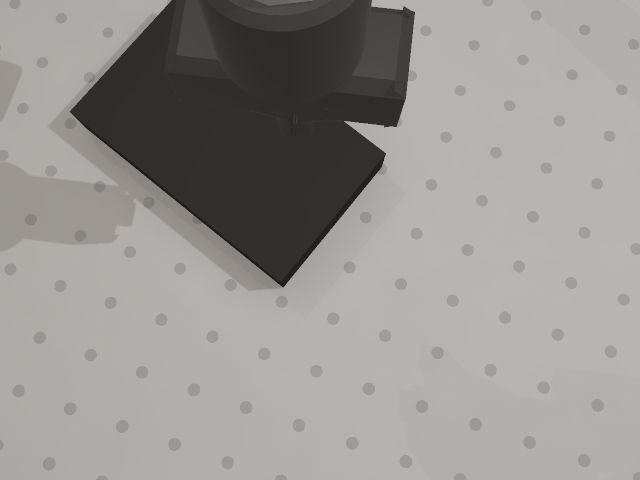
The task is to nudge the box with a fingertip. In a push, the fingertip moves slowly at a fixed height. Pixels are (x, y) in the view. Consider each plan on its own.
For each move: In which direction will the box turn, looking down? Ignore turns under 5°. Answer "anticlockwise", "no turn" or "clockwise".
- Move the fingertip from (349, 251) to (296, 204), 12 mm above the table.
no turn
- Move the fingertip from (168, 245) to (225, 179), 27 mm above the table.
anticlockwise
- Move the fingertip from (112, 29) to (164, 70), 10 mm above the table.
no turn
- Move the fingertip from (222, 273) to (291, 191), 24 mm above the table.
anticlockwise
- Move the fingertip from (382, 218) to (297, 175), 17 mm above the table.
no turn
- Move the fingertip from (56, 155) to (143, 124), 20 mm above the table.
clockwise
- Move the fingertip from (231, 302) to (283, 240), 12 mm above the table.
anticlockwise
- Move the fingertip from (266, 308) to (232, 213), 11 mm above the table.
anticlockwise
